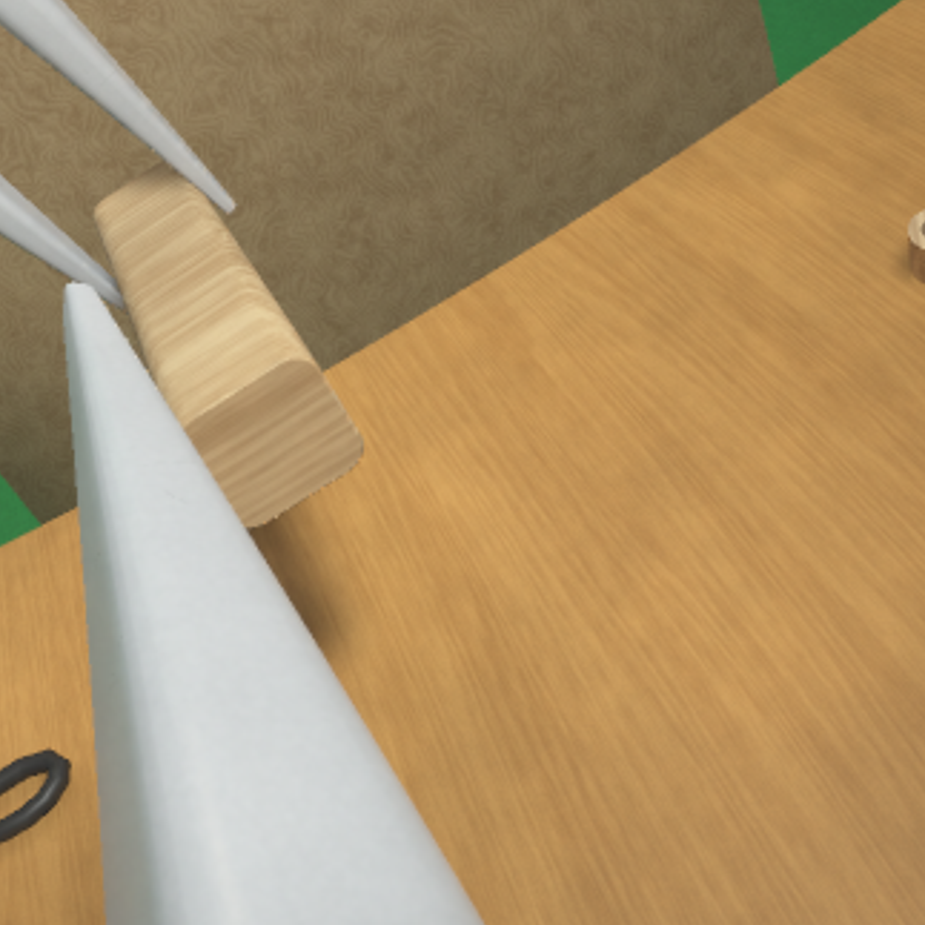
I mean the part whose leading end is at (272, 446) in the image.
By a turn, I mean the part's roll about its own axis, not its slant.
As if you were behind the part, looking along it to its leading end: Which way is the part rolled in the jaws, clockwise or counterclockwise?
counterclockwise
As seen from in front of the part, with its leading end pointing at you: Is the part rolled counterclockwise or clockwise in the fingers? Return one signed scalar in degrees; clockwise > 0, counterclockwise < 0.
17
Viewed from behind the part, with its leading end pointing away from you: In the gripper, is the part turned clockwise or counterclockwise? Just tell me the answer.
counterclockwise
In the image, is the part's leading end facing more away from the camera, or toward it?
toward
